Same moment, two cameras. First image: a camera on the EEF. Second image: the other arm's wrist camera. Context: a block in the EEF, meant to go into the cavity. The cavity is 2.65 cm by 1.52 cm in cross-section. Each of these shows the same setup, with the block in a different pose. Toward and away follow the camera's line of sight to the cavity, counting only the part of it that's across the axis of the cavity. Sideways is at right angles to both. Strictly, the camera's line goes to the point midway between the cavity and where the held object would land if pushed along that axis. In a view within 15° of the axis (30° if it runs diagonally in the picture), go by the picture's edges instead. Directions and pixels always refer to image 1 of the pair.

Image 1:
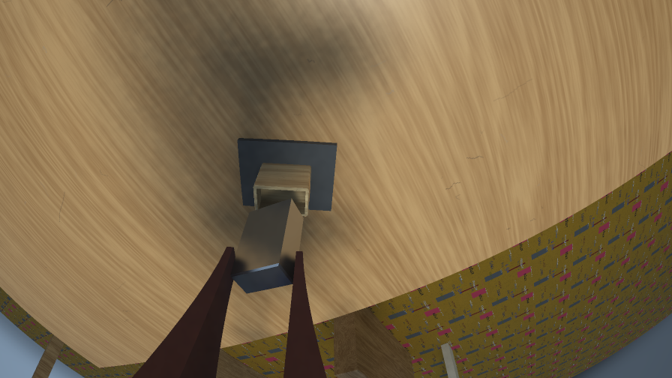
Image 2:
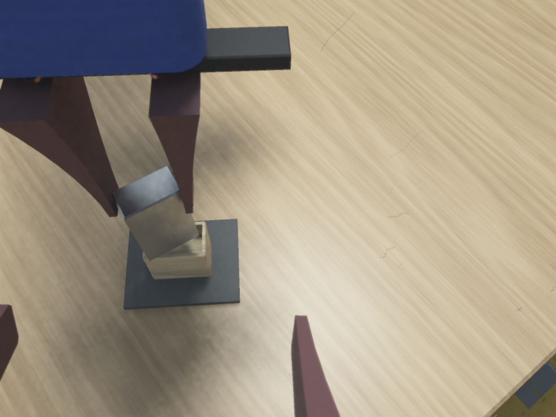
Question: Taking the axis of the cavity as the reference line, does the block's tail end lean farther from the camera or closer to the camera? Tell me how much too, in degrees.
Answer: farther, 3°
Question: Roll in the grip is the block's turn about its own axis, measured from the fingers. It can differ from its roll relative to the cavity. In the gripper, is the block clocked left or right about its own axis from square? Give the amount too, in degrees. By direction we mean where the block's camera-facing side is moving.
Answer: left, 27°
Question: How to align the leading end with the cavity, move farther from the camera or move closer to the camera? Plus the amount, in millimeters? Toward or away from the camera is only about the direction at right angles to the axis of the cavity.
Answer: closer, 2.6 mm
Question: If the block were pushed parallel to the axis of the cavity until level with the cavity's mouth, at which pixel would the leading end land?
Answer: (278, 205)
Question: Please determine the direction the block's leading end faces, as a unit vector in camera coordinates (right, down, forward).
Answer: [0.02, -0.58, 0.81]

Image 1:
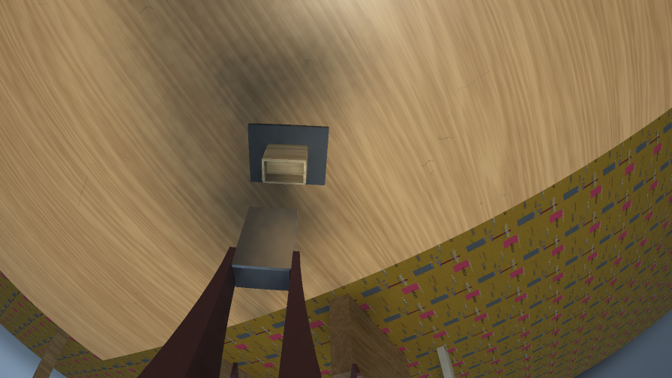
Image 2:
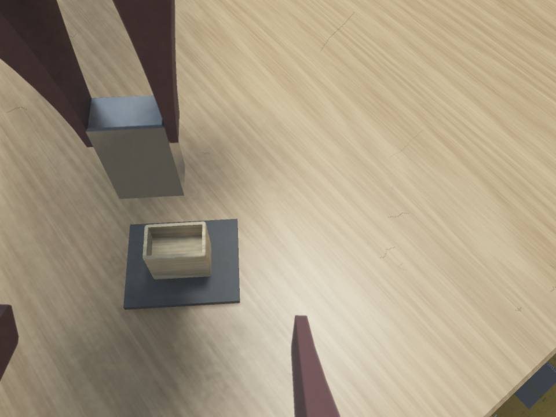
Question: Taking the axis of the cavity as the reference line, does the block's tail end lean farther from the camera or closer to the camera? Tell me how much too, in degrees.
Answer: 0°
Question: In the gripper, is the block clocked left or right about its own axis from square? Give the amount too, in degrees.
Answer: 0°
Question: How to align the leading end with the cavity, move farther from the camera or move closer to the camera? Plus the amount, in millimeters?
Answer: 0.0 mm
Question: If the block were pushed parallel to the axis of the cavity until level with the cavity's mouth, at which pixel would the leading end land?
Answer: (283, 172)
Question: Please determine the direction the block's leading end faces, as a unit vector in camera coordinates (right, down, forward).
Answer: [-0.03, -0.52, 0.85]

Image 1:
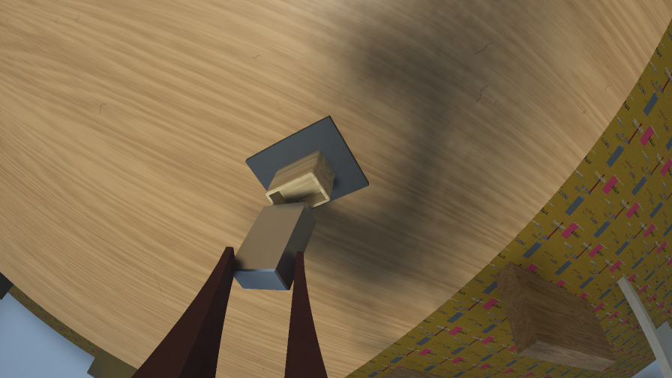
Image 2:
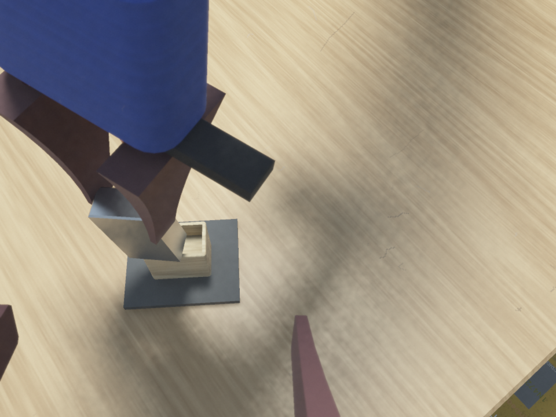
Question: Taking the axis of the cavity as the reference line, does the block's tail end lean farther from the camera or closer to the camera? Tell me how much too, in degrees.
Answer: farther, 7°
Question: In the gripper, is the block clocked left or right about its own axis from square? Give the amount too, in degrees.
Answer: left, 23°
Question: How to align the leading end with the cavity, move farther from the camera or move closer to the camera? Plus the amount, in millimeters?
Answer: closer, 8.3 mm
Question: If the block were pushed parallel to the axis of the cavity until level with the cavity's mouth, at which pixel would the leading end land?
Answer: (291, 209)
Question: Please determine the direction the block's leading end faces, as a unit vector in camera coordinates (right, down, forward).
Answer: [0.23, -0.60, 0.76]

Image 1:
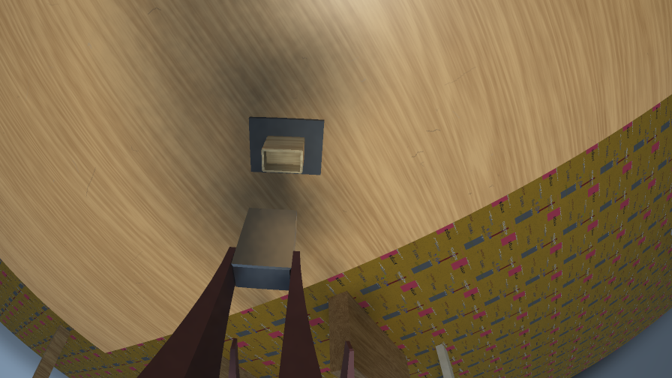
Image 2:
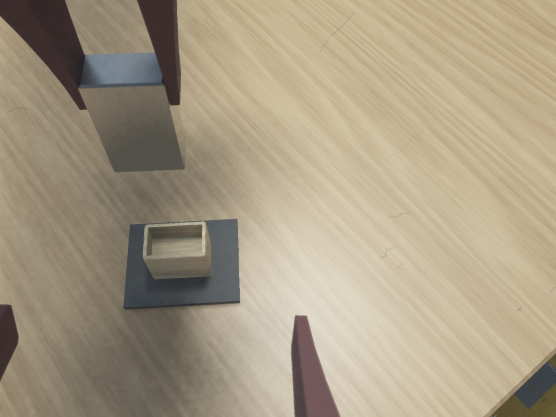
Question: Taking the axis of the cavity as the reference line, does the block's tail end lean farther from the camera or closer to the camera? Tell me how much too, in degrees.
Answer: closer, 2°
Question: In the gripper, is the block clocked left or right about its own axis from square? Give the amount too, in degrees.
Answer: 0°
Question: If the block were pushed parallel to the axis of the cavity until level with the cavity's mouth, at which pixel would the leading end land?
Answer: (286, 161)
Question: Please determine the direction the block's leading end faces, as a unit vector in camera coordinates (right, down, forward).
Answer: [-0.04, -0.50, 0.87]

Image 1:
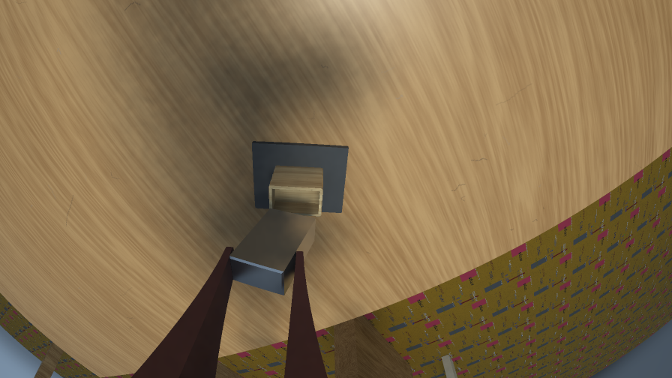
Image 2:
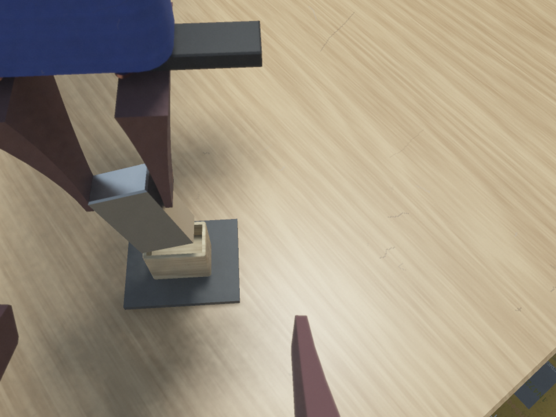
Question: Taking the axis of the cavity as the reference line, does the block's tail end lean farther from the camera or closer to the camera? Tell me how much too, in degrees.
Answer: closer, 1°
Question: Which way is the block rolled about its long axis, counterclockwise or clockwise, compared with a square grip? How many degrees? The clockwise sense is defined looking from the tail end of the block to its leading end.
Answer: clockwise, 1°
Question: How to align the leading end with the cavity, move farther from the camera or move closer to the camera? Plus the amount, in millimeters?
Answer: closer, 4.7 mm
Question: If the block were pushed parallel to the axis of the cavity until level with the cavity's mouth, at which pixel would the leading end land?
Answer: (295, 208)
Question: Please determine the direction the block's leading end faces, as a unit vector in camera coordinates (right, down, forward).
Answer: [0.25, -0.43, 0.87]
